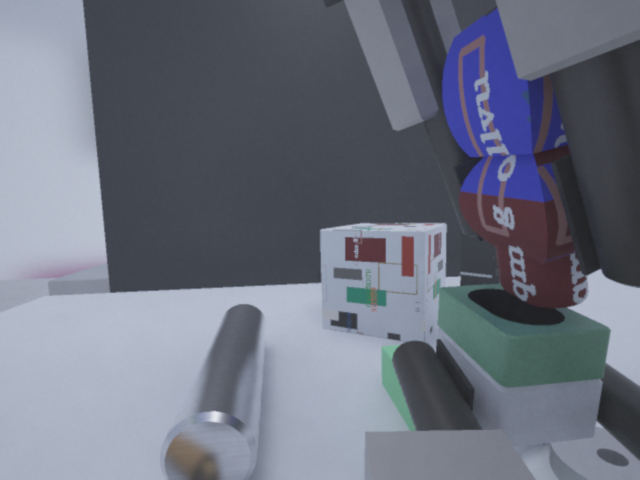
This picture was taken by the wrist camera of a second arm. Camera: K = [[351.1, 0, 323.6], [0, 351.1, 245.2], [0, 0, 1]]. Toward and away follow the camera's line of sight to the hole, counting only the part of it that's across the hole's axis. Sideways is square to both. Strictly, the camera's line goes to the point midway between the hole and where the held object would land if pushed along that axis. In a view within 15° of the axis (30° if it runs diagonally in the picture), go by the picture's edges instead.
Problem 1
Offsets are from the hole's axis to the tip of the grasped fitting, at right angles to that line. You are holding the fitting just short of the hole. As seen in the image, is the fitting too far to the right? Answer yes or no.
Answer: Yes
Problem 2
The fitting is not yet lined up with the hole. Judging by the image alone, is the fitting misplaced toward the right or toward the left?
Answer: Toward the right
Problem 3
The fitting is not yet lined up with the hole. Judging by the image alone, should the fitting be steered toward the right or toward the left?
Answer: Toward the left
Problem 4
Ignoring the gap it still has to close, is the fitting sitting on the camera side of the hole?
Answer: No
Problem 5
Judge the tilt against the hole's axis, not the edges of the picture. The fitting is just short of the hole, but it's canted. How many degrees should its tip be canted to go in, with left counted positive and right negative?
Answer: +9.8°
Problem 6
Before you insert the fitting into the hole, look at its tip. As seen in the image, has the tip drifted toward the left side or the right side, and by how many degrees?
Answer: The right side, 9.8 degrees
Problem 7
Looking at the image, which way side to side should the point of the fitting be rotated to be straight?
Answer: Left
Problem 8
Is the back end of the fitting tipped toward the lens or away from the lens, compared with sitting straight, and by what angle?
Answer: Toward the lens, 9.0°
